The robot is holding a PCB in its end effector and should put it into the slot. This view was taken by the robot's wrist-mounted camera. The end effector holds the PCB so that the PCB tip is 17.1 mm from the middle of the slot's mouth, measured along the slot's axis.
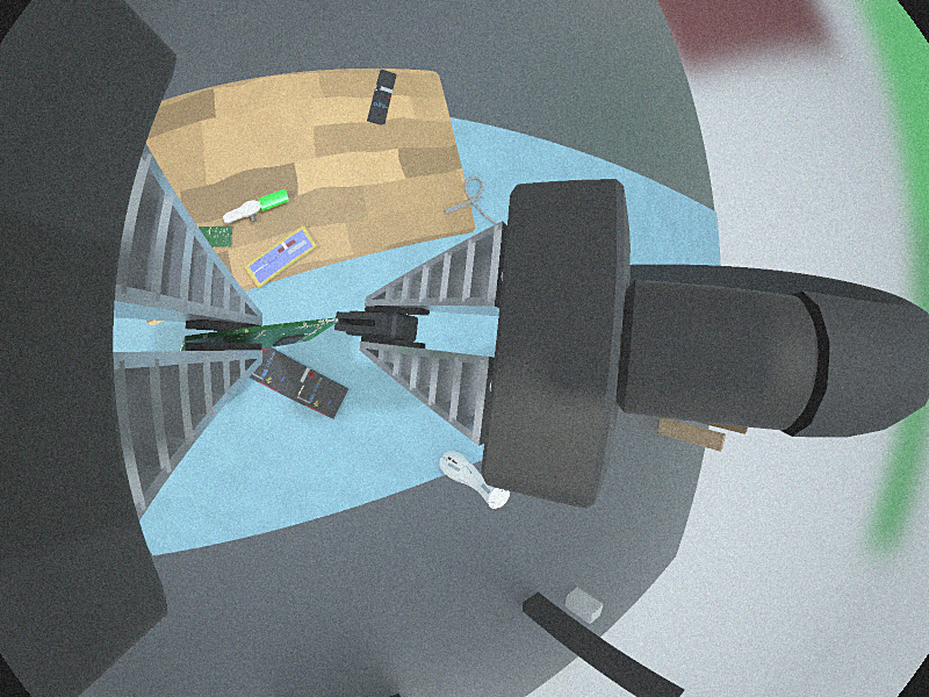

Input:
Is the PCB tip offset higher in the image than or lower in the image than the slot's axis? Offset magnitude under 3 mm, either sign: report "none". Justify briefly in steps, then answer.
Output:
Leading end at (322, 329), slot at (355, 322)
Gap along the axis ≈ 17.1 mm
Pushed straight in, it lands at (354, 333)
Its miss has a component of 11.6 px down in the image
Scale that way ≈ 2.27 px/mm
Offset = 11.6 / 2.27 = 5.1 mm
Final answer: Lower
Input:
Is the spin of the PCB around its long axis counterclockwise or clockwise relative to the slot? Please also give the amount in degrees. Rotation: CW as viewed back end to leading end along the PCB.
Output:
Counterclockwise, 23°
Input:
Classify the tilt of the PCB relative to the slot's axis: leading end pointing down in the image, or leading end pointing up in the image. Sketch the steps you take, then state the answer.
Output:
Leading end at (322, 329)
50 mm back along its center line: (206, 346)
If it were straight, that would be at (206, 315)
The difference has a component of 30.3 px down in the image
At about 3.08 px/mm, that's 30.3 / 3.08 = 9.8 mm
Its back end leans asin(9.8 / 50) = 11° that way, so its leading end points up in the image
Final answer: Up
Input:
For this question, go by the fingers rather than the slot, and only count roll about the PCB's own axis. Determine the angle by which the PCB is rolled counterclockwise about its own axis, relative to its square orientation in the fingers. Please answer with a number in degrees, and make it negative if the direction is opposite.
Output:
17
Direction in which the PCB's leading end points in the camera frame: [0.52, -0.14, 0.84]
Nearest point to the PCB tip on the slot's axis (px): (324, 317)
